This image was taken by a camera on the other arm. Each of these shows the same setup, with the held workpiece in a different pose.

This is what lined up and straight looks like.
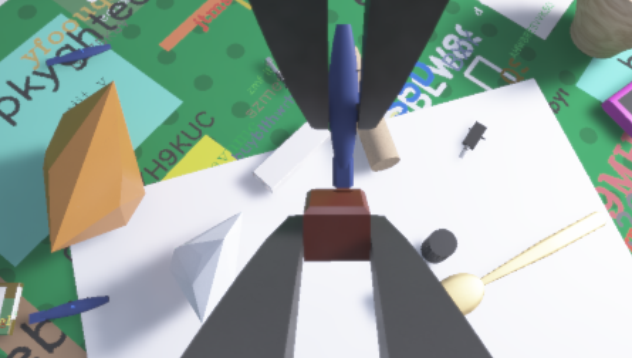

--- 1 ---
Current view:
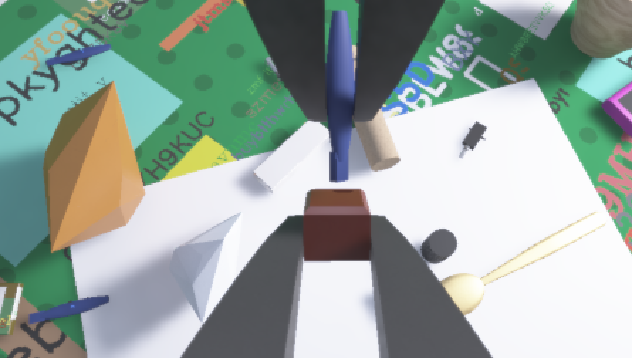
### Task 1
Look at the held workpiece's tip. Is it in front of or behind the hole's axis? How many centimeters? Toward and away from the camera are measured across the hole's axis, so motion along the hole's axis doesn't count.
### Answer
In front, 0.40 cm

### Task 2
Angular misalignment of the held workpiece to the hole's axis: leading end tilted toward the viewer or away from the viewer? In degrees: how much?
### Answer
Away, 2°
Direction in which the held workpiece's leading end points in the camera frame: [0.01, 0.95, 0.30]

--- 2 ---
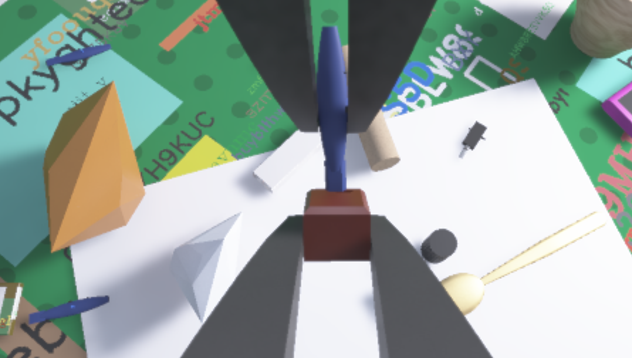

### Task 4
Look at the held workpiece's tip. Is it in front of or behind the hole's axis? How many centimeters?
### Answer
In front, 0.16 cm

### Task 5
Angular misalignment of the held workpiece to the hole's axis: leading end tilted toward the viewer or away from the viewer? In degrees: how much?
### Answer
0°
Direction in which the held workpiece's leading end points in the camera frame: [0.04, 0.96, 0.27]

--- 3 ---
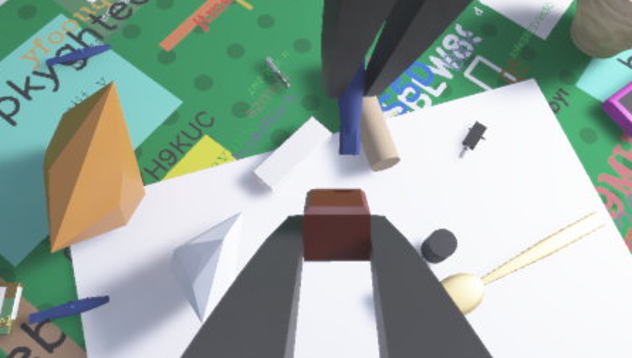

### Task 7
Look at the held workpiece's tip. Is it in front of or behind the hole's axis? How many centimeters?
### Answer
Behind, 0.68 cm

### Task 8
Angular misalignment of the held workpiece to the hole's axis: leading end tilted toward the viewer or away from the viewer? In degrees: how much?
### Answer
Toward, 7°
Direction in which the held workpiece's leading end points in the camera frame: [-0.01, 0.99, 0.15]

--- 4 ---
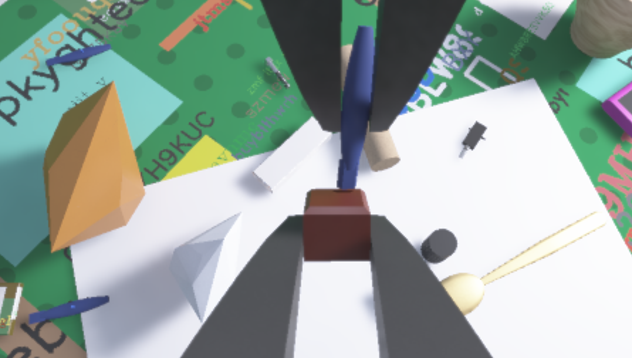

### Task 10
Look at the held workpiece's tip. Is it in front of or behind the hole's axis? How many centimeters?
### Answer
Behind, 0.02 cm

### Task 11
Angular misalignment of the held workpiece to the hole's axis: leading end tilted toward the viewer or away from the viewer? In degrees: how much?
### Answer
Away, 7°
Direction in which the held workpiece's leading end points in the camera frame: [-0.10, 0.92, 0.39]
